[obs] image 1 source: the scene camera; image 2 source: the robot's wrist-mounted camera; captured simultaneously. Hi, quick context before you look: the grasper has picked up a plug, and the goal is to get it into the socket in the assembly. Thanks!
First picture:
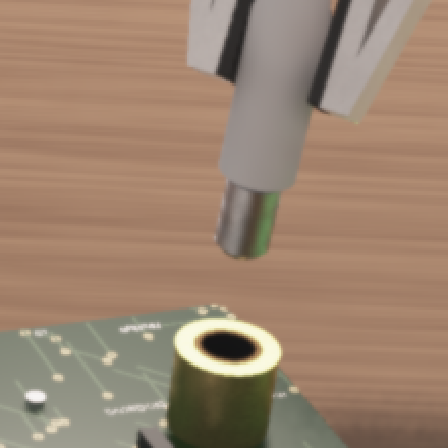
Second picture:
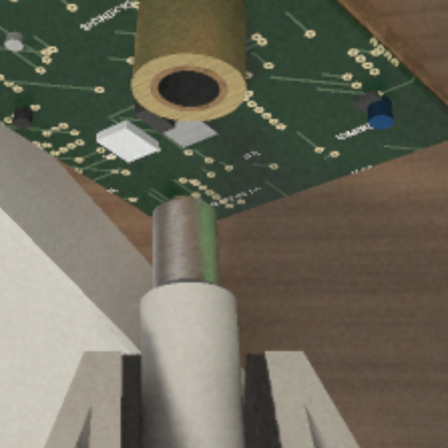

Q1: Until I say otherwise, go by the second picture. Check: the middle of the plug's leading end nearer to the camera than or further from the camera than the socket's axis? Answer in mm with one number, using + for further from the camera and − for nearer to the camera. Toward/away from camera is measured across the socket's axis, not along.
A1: 2
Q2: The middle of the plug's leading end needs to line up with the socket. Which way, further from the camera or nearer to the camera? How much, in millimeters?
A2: Nearer, 2 mm
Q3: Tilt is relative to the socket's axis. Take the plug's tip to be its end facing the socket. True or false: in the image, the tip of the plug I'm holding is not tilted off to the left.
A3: False
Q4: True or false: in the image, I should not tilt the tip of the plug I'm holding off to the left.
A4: True
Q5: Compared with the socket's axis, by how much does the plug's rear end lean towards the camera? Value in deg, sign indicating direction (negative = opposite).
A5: 0
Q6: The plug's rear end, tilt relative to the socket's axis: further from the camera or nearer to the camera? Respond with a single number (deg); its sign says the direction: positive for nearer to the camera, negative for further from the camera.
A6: 0
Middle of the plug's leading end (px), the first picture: (240, 249)
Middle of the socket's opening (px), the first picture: (228, 346)
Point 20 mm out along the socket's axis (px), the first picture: (243, 238)
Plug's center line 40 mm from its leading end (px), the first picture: (291, 19)
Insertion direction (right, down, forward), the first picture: [-0.13, 0.77, 0.62]
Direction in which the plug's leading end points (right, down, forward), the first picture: [-0.20, 0.76, 0.62]
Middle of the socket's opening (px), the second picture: (188, 89)
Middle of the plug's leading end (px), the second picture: (184, 206)
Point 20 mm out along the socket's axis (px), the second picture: (184, 208)
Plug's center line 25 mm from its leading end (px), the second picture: (191, 390)
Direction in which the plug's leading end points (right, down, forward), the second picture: [0.00, -0.74, 0.67]
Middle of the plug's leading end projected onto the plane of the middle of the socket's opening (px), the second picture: (188, 95)
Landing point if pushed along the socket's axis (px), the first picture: (225, 351)
